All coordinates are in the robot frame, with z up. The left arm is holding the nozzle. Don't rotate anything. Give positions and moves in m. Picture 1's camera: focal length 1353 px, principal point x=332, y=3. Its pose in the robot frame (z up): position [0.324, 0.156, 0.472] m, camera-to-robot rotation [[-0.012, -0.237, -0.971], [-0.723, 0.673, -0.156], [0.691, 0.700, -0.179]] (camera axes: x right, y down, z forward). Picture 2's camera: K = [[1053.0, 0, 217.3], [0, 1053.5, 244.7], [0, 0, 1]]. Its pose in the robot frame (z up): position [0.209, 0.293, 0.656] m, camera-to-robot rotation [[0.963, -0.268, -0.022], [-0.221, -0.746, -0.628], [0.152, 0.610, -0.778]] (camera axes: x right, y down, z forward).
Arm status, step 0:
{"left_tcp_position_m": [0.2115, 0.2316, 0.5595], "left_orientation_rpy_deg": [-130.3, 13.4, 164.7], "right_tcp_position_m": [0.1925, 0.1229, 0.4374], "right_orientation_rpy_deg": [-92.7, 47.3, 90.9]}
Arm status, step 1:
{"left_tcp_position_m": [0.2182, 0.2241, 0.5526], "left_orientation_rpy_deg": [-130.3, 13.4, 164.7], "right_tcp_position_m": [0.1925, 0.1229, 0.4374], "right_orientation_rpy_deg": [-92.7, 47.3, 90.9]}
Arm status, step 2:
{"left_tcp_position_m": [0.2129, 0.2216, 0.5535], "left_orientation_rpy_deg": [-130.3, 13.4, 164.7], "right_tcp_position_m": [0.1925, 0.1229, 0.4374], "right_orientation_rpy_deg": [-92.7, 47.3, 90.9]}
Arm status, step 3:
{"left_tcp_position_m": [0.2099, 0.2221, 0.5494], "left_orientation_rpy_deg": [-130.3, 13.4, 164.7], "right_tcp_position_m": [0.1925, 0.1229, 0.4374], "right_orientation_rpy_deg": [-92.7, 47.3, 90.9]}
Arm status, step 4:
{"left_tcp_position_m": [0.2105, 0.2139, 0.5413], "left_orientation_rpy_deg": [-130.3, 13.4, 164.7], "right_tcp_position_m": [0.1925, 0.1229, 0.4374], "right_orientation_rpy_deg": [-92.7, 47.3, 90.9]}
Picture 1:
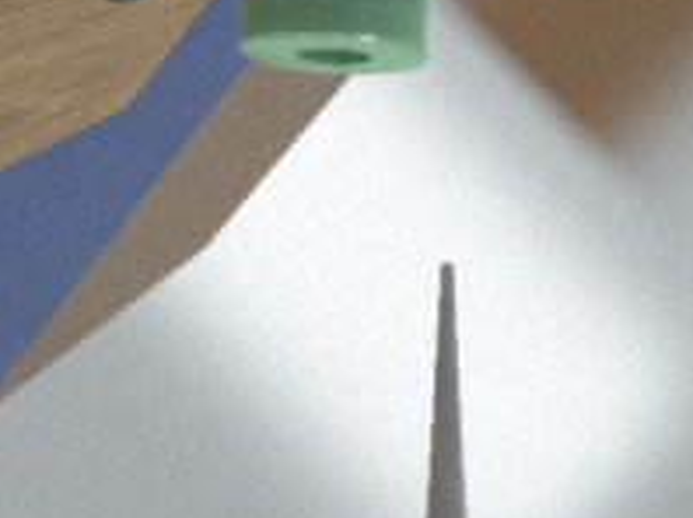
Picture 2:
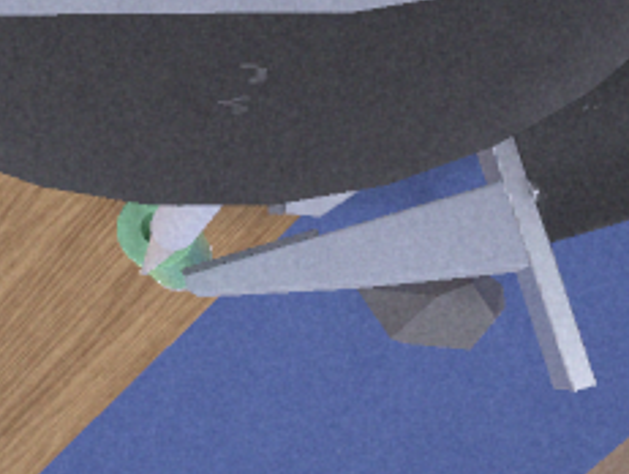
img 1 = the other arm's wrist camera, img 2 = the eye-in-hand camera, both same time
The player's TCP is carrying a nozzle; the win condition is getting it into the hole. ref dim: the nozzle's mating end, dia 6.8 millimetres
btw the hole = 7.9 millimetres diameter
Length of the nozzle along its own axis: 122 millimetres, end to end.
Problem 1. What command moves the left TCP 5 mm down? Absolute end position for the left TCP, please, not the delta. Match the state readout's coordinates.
[0.2105, 0.2139, 0.5363]
